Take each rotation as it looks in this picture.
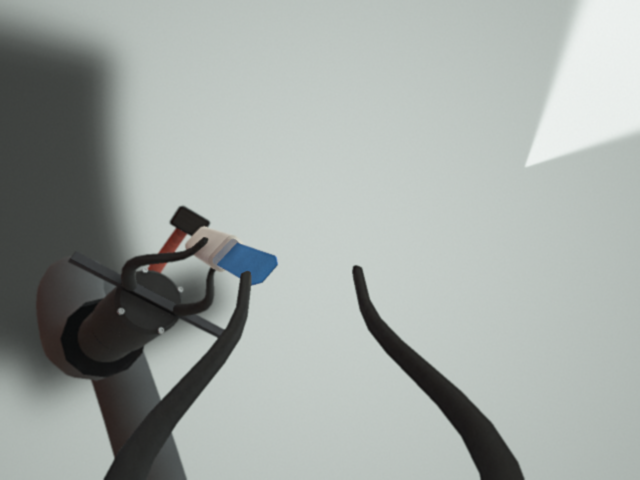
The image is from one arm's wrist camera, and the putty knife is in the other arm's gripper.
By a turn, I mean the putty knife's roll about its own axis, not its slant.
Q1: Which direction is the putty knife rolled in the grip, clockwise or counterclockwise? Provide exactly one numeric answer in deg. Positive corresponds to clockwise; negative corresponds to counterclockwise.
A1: 9.9
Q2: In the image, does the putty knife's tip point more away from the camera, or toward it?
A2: toward
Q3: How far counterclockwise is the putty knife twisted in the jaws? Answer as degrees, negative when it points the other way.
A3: -9.9
